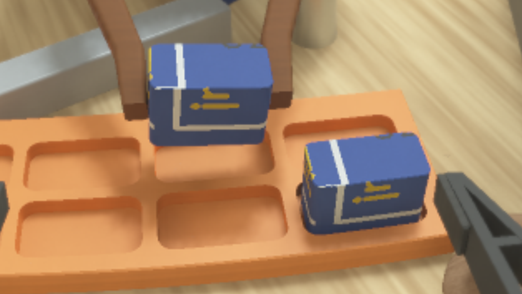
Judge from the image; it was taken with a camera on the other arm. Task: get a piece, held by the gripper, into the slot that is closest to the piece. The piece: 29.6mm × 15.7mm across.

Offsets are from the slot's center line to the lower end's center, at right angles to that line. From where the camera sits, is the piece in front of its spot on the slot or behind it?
in front
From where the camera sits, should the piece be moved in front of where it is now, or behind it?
behind
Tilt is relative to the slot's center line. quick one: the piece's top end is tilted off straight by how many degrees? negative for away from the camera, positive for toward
+5°
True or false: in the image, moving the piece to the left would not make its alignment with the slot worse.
False
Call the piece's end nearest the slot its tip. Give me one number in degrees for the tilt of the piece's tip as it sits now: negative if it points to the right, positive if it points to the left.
+5°
